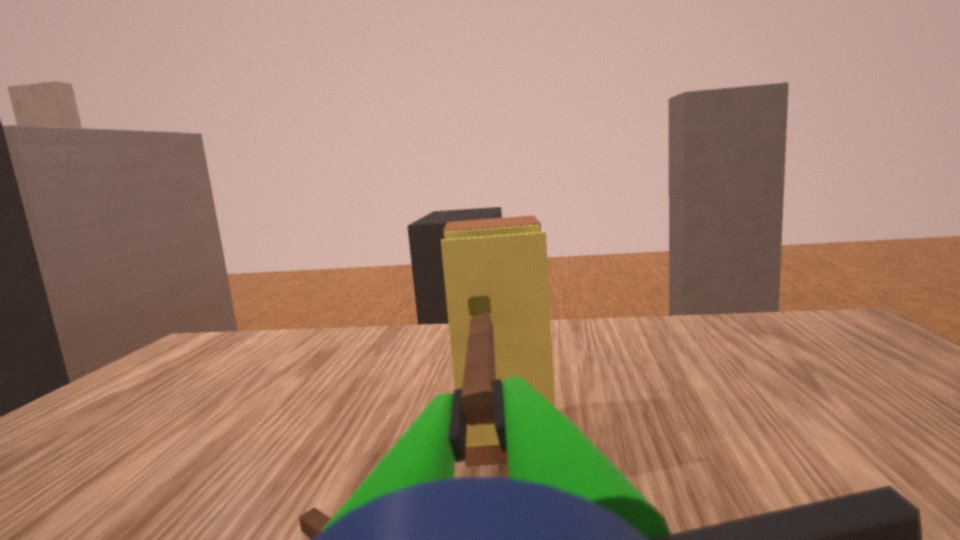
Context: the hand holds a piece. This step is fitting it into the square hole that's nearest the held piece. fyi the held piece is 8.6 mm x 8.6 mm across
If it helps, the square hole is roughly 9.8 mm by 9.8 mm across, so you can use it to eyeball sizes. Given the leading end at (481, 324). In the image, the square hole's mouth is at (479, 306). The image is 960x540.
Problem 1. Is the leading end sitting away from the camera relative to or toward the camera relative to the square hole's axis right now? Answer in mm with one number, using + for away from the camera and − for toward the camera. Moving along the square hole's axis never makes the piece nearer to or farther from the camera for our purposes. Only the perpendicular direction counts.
5

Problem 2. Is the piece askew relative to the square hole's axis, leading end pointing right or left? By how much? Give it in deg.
right, 1 degree

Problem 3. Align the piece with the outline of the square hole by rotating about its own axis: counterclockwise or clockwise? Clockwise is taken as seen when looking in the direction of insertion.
clockwise

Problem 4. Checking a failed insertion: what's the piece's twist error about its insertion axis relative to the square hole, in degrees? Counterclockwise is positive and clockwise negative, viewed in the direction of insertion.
10°
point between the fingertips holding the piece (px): (479, 394)
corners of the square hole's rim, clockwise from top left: (467, 296), (490, 295), (491, 317), (469, 318)
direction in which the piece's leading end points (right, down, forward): [0.01, -0.16, 0.99]
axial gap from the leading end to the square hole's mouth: 8 mm
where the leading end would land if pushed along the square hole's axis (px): (481, 319)
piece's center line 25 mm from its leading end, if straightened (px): (482, 346)
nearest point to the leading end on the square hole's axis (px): (479, 312)
